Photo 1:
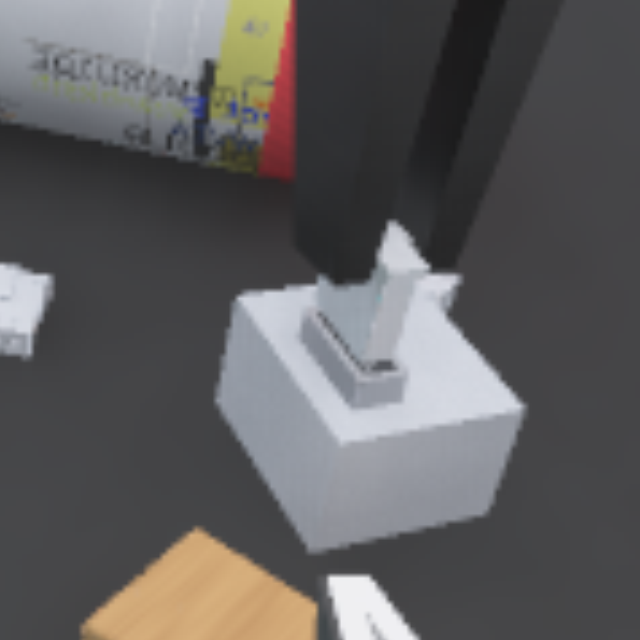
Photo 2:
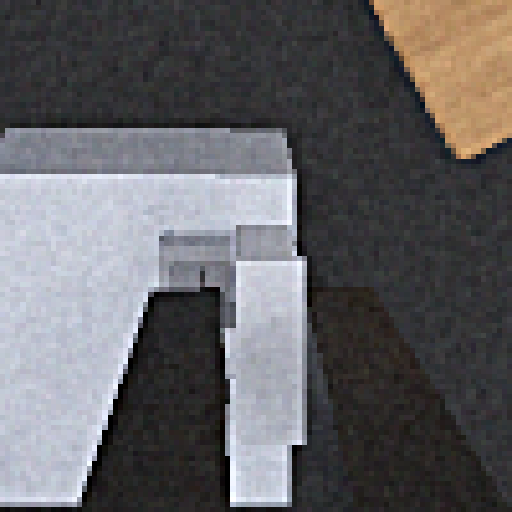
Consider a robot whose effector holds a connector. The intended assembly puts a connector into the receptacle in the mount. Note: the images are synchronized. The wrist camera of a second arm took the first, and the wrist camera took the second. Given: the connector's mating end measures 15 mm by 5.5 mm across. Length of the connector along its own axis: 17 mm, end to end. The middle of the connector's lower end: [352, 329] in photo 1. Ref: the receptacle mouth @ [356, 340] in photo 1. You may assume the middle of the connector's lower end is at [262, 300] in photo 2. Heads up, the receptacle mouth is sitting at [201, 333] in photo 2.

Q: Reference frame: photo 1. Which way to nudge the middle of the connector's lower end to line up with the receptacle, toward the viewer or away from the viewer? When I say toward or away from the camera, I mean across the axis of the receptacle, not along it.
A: Away

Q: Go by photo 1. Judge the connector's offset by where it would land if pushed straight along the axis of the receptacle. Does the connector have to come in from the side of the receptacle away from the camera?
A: No

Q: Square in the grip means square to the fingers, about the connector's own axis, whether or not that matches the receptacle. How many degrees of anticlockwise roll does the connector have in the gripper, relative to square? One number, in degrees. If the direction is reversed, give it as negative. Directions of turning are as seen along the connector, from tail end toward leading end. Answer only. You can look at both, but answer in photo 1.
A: 0

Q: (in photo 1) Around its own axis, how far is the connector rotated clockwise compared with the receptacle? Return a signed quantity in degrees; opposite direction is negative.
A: -1

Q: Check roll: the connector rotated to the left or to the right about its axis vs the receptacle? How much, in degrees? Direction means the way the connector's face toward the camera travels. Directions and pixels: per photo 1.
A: 1 deg right

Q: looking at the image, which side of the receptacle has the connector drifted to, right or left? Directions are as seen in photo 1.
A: left
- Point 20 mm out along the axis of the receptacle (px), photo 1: [385, 228]
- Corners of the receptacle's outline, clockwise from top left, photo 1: [315, 312], [350, 307], [399, 369], [363, 375]
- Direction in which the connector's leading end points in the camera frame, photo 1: [-0.18, 0.77, 0.62]
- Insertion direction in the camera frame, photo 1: [-0.16, 0.79, 0.59]
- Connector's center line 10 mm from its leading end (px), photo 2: [267, 330]
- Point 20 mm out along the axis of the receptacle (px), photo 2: [202, 409]
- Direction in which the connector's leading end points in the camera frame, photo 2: [-0.04, -0.13, 0.99]
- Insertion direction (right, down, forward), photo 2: [-0.04, -0.17, 0.98]
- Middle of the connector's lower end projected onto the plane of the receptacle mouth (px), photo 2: [259, 276]
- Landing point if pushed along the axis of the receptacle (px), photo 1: [341, 370]

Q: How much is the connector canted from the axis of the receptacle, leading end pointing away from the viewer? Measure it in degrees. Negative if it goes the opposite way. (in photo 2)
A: 2

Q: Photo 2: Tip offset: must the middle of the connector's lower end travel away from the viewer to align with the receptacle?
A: Yes
